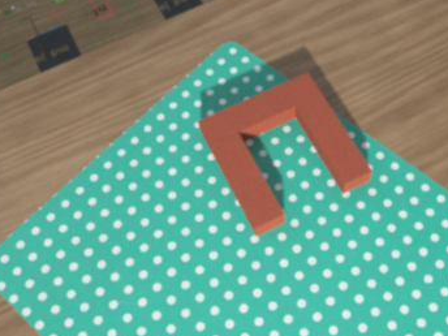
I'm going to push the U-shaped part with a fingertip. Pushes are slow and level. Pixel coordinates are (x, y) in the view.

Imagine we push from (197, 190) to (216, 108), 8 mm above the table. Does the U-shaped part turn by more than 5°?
Yes

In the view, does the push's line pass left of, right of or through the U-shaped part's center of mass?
Left of it

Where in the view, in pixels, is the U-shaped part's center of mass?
(278, 143)
